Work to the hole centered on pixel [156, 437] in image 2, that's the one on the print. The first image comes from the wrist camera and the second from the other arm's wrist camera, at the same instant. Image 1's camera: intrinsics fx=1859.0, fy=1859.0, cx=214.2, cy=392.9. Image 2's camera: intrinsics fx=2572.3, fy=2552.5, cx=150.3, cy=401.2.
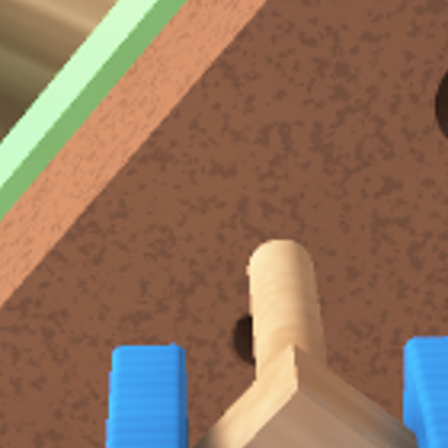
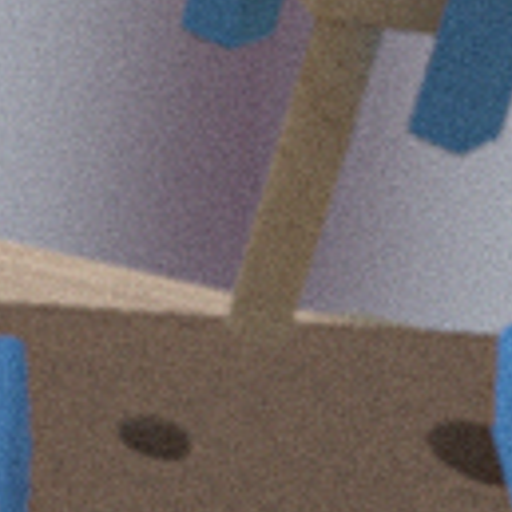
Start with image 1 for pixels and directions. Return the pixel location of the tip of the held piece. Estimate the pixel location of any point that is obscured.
[280, 268]
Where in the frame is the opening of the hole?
[266, 341]
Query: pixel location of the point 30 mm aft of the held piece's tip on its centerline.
[298, 421]
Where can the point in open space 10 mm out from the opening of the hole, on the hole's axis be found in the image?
[271, 391]
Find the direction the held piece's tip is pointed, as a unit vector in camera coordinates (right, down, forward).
[-0.02, -0.48, 0.88]
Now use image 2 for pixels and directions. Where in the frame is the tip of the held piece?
[257, 328]
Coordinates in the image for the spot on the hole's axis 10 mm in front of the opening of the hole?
[181, 346]
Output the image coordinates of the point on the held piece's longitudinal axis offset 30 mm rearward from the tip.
[344, 41]
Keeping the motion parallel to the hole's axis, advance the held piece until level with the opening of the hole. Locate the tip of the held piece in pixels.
[236, 399]
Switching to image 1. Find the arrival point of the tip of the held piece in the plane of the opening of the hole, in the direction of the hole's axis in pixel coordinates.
[276, 231]
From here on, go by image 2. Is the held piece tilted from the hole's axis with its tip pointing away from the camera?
No
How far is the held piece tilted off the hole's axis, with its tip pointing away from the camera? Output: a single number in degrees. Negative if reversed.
-2.6
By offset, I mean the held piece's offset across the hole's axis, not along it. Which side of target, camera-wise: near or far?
Far.
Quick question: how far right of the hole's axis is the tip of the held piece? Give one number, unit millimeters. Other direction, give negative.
6
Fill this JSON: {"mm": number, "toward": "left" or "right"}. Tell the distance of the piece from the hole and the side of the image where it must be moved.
{"mm": 6, "toward": "left"}
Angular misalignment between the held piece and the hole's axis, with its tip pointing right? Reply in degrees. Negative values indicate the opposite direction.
-0.7
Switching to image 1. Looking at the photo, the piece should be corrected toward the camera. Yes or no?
No
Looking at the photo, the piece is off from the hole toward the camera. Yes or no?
Yes
